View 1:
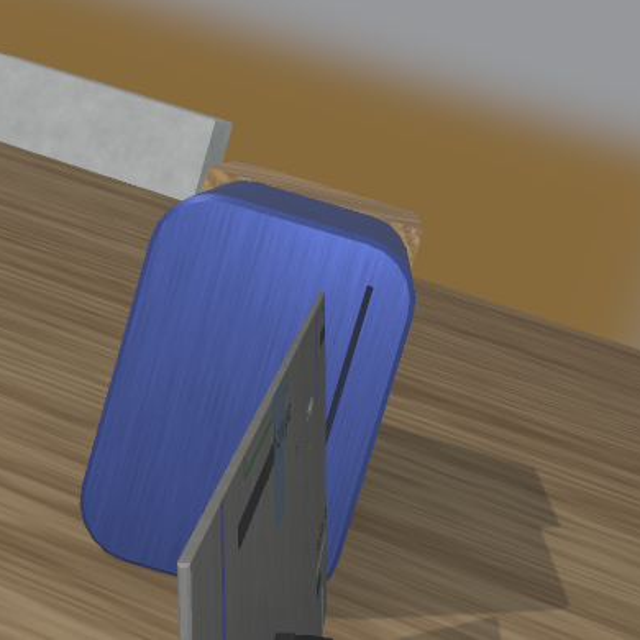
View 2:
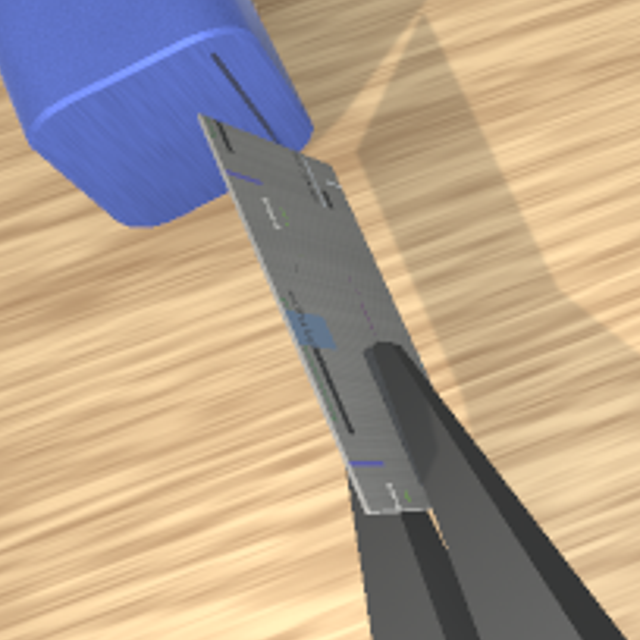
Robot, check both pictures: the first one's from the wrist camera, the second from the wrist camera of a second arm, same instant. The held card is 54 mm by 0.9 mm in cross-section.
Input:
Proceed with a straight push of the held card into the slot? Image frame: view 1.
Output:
Not yet. Twist the held card 16 degrees clockwise, as seen from its rear end. Then slide it straight in.
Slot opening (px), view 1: (326, 432)
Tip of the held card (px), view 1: (323, 452)
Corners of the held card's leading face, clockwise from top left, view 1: (319, 300), (325, 300), (326, 600), (321, 600)
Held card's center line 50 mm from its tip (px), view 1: (275, 631)
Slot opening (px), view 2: (251, 106)
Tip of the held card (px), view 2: (269, 141)
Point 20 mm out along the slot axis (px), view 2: (287, 180)
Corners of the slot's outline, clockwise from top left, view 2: (211, 57), (217, 54), (285, 148), (280, 150)
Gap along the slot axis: 10 mm
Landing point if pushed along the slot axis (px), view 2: (251, 105)
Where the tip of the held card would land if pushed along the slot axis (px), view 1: (327, 432)
